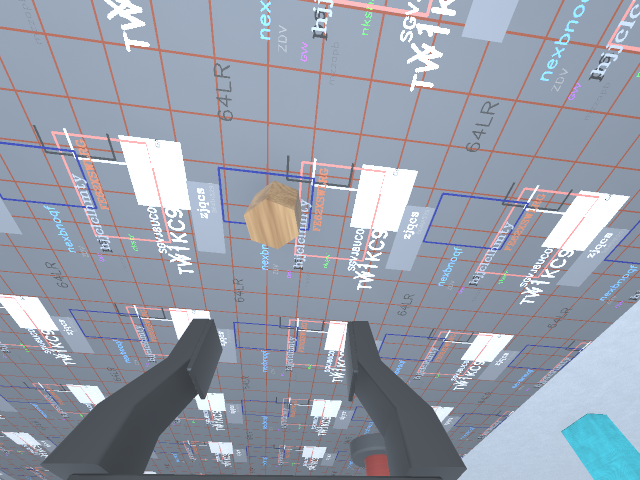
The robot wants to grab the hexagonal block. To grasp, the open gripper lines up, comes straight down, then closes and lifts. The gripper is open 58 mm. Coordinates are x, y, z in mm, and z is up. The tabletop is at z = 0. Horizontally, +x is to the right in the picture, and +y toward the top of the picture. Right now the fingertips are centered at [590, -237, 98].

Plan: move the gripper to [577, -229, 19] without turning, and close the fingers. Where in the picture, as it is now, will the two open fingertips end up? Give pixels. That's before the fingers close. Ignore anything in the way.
[235, 231] and [317, 232]

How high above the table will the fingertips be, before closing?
19 mm

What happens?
It's held firmly, and lifts cleanly.

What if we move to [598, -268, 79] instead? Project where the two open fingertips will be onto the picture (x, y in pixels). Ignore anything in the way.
[254, 339] and [352, 341]

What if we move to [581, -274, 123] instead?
[198, 432] and [325, 433]

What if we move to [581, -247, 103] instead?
[201, 355] and [325, 357]

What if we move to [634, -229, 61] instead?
[314, 269] and [416, 271]

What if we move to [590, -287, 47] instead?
[257, 319] and [335, 320]

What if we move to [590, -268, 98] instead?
[231, 372] and [342, 374]

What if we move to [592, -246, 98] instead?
[226, 347] and [347, 349]

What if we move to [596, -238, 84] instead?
[241, 310] and [354, 312]
